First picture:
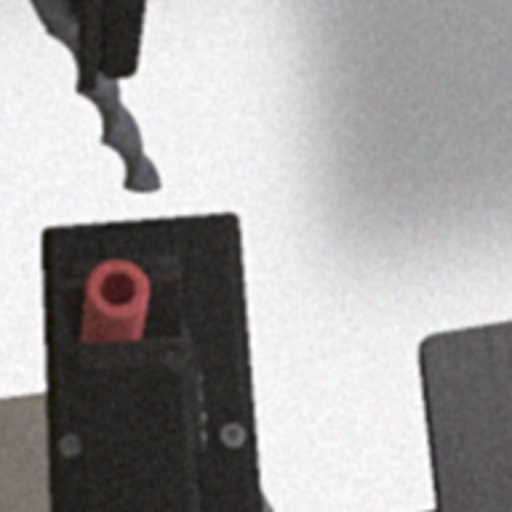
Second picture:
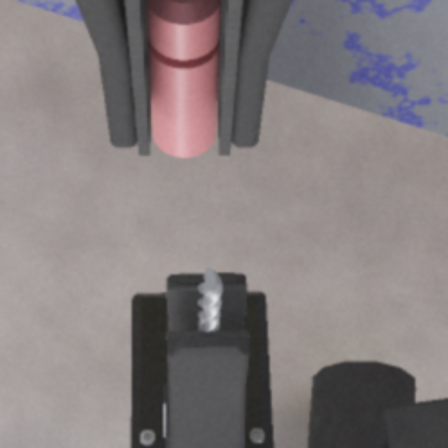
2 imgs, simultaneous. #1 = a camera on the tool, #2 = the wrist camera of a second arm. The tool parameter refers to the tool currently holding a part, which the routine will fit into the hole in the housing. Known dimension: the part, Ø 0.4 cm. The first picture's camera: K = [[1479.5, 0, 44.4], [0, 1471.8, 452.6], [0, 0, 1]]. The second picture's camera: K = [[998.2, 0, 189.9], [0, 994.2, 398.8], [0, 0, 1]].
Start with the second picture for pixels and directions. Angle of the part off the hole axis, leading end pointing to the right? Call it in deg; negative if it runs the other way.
-1
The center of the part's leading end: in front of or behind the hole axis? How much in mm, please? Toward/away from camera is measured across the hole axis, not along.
0.5 mm in front
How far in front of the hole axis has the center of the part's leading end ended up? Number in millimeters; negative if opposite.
0.5
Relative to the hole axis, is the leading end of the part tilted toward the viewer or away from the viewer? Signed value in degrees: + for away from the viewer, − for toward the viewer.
-15
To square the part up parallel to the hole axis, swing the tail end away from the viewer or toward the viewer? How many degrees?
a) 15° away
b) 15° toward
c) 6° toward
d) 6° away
b
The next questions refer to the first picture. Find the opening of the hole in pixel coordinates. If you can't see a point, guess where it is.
(117, 288)
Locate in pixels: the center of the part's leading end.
(143, 186)
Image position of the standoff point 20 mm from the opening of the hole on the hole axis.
(126, 218)
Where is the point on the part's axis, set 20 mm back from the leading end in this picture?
(98, 90)
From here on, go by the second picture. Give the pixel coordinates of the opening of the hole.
(184, 133)
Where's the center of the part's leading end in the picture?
(210, 279)
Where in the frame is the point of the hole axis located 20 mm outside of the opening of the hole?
(184, 221)
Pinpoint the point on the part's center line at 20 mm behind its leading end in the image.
(209, 308)
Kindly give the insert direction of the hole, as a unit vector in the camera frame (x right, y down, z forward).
[0.00, -0.39, -0.92]
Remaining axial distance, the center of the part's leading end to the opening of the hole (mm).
35.7 mm
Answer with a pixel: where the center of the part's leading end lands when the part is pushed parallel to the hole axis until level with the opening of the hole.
(216, 137)
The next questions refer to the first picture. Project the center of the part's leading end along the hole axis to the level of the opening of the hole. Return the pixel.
(123, 318)
